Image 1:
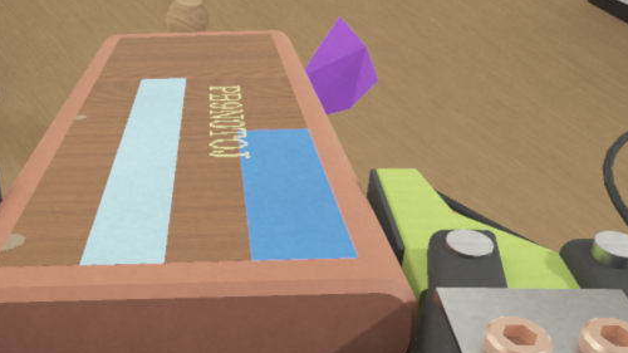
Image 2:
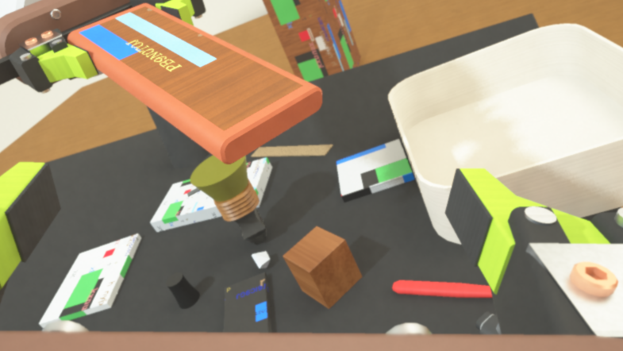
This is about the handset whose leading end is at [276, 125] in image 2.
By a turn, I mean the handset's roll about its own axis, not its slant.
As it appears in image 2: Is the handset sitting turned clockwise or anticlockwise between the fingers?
Clockwise
